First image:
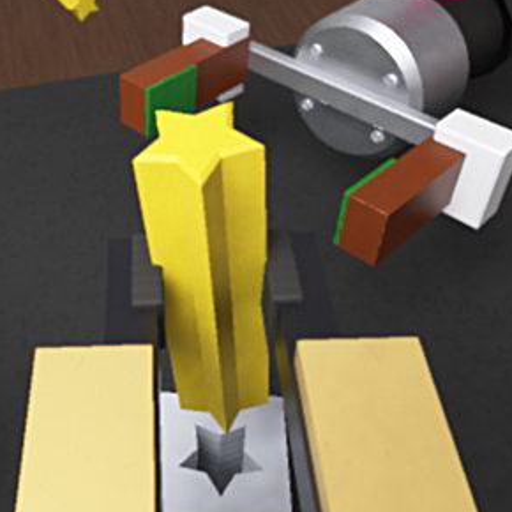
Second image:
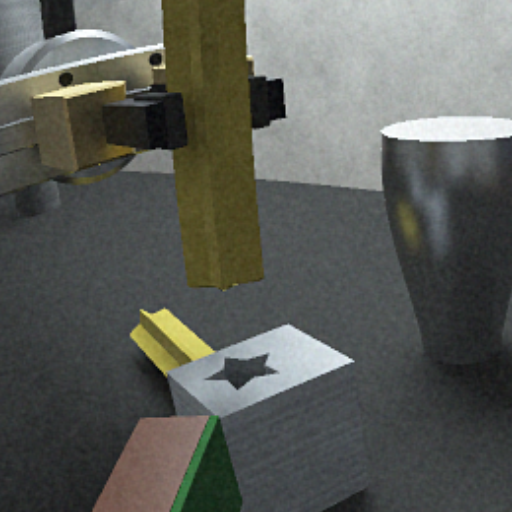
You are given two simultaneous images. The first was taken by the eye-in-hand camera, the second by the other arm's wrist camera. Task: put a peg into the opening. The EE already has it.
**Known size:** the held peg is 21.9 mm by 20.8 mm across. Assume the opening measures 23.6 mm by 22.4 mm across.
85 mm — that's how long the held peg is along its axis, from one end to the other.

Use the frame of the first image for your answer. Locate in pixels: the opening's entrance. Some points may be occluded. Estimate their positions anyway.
(220, 455)
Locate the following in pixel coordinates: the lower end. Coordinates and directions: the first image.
(223, 395)
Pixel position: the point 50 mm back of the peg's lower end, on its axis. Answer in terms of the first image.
(210, 267)
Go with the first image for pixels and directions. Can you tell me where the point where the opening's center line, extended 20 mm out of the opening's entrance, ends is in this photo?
(222, 415)
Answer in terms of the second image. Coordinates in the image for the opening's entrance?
(243, 370)
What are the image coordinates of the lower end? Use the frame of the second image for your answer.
(227, 281)
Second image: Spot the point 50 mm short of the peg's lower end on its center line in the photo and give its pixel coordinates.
(210, 105)
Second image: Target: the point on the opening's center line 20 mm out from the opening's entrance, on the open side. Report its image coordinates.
(231, 309)
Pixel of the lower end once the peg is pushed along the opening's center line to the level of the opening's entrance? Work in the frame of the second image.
(243, 370)
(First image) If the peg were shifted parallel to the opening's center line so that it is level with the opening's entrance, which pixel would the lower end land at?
(220, 455)
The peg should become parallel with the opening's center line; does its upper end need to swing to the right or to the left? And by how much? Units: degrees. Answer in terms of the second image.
Left, 3 degrees
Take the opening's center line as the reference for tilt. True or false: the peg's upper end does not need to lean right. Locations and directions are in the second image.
true
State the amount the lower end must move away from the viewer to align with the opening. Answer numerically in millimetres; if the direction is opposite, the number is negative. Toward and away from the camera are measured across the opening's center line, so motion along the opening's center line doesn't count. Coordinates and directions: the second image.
0.2
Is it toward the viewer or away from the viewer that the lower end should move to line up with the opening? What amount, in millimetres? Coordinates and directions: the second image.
Away, 0.2 mm
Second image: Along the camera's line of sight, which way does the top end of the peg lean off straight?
Away from the camera
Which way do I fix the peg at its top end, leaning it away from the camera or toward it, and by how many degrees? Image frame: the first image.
Away from the camera, 4°
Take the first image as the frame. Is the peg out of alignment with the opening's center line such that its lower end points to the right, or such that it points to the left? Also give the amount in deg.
Right, 4 degrees
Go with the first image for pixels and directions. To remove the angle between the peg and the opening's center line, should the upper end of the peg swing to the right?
Yes
